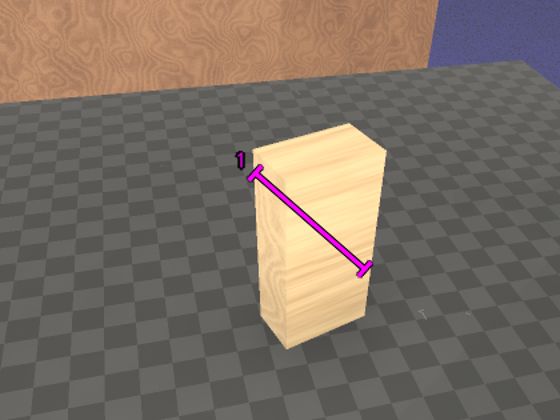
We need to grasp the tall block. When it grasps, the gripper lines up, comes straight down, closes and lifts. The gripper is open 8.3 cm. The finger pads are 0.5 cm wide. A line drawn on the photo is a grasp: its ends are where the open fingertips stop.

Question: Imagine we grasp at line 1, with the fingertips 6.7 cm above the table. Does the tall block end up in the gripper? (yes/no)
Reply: yes
